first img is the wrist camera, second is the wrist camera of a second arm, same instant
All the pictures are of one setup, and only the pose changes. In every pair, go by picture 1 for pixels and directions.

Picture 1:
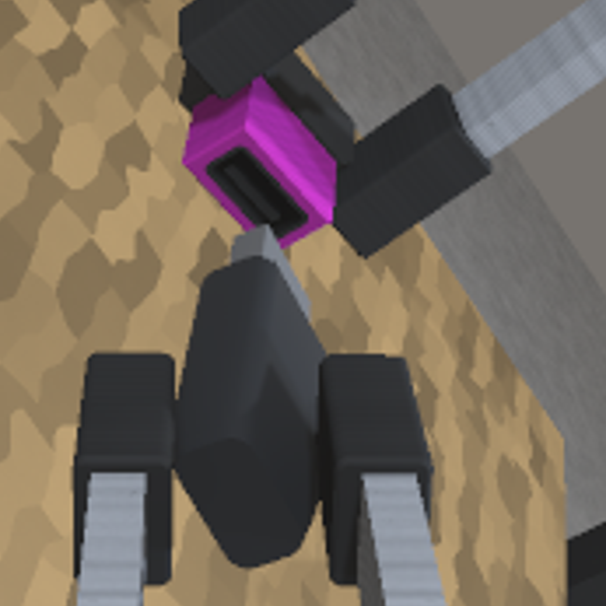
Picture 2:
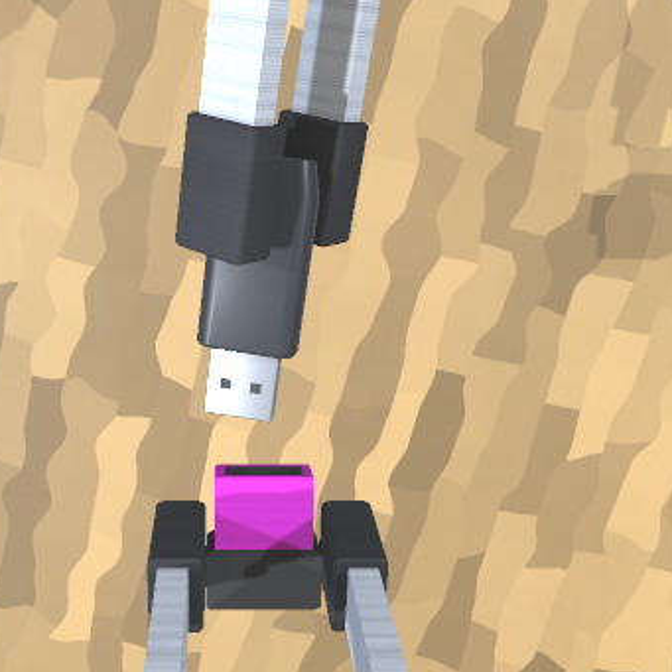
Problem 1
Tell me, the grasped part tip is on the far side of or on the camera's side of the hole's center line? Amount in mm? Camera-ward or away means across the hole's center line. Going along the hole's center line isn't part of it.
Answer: far side, 3.3 mm
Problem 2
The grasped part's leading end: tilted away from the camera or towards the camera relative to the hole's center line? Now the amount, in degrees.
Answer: away, 9°
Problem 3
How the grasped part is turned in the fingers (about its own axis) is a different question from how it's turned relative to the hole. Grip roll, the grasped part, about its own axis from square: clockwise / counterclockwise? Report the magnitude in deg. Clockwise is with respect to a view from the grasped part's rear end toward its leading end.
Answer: counterclockwise, 28°
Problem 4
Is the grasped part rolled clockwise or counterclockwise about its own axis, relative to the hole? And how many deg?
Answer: clockwise, 11°
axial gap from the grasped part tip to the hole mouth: 10.3 mm

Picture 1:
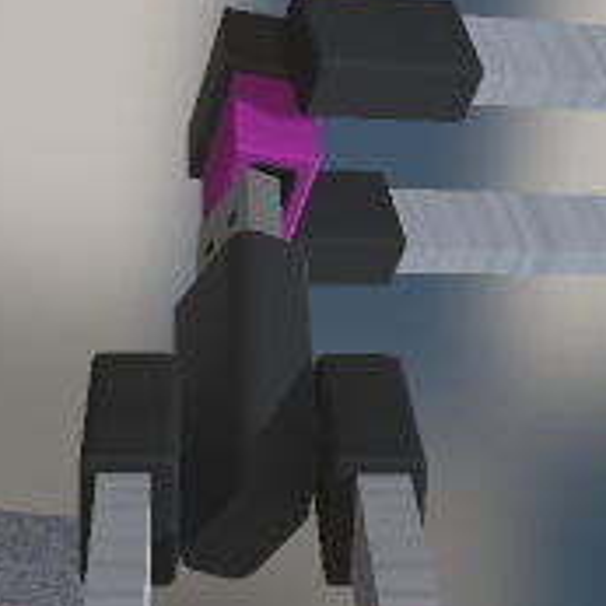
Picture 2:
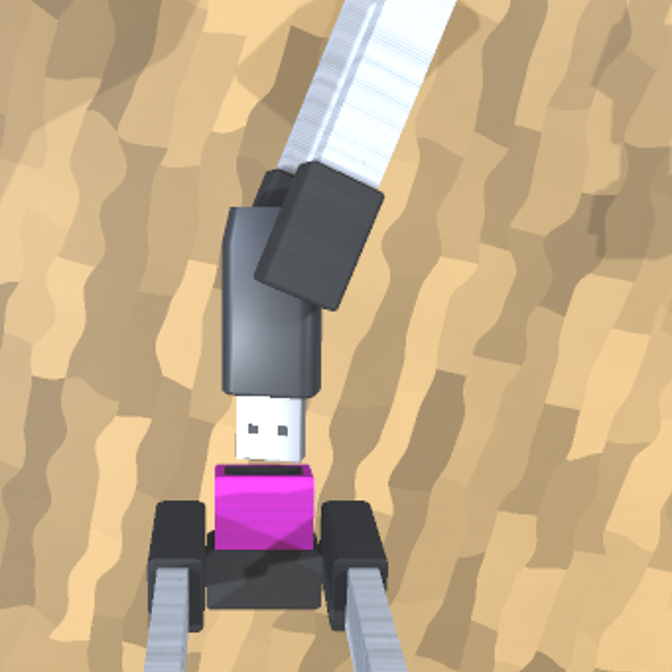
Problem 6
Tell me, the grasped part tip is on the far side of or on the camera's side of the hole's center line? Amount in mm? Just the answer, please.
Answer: camera's side, 2.1 mm
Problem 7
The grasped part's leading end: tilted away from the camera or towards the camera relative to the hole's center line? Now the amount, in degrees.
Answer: 0°
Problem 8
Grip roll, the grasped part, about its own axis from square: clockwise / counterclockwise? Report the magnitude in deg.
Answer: clockwise, 27°
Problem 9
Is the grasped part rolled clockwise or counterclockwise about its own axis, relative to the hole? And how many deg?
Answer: clockwise, 15°
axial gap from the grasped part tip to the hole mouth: 1.5 mm

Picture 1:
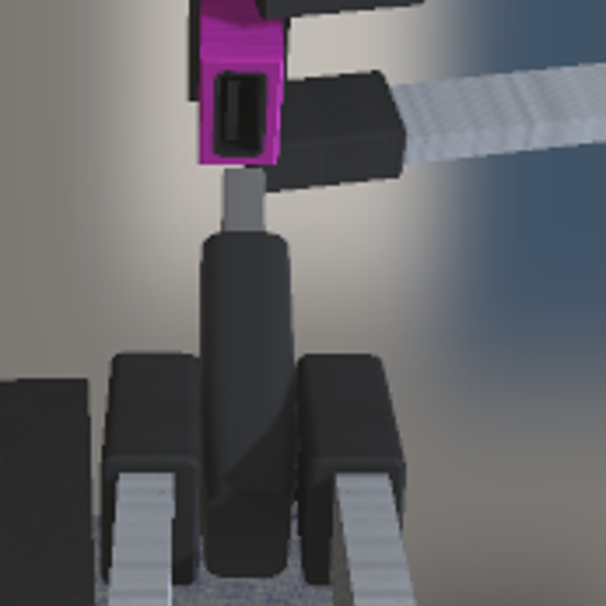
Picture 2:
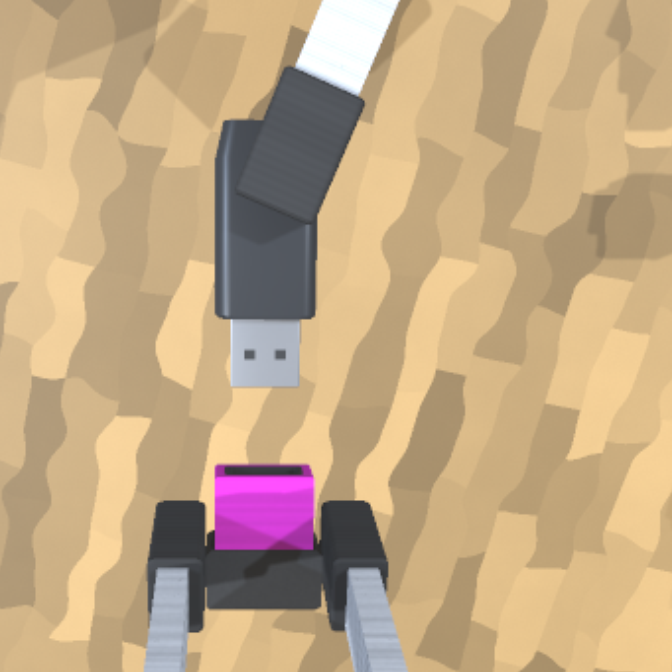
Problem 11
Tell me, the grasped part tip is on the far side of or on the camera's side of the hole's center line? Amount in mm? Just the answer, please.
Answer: 0.0 mm
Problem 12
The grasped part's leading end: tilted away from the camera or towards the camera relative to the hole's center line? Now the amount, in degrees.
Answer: 0°
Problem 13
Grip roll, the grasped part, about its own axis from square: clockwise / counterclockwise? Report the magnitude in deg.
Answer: 0°
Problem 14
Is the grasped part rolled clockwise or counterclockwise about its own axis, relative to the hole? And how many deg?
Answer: 0°
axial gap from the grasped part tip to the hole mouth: 15.4 mm

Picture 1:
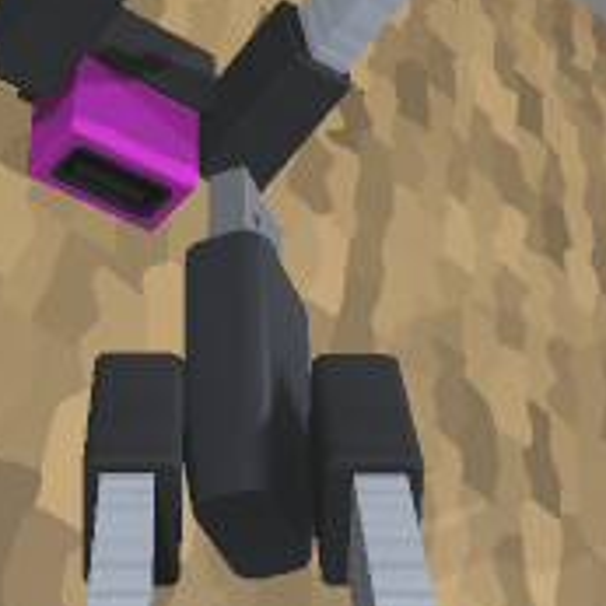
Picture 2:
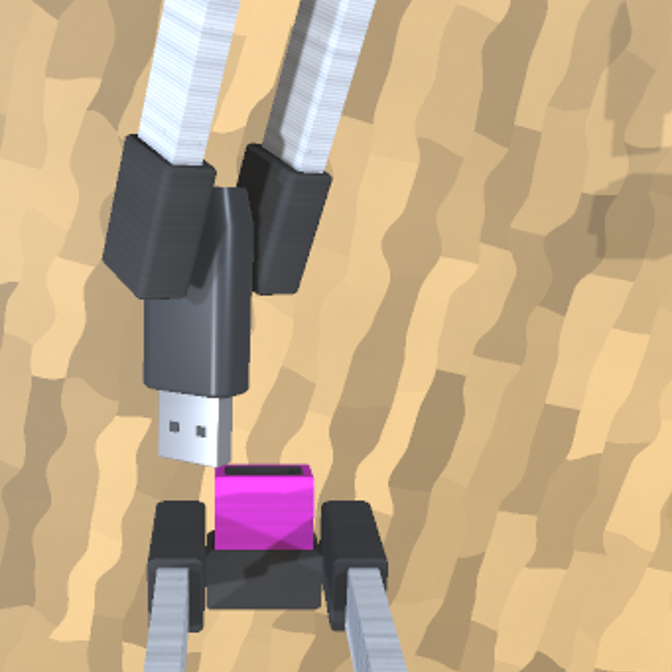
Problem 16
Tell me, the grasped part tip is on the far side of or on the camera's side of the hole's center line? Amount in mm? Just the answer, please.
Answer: camera's side, 1.2 mm
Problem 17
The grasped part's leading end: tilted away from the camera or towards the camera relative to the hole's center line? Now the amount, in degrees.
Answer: away, 2°
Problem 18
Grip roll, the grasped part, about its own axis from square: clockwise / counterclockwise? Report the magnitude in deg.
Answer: counterclockwise, 23°
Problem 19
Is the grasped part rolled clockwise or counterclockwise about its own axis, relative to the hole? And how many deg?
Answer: clockwise, 32°
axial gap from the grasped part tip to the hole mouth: 4.4 mm
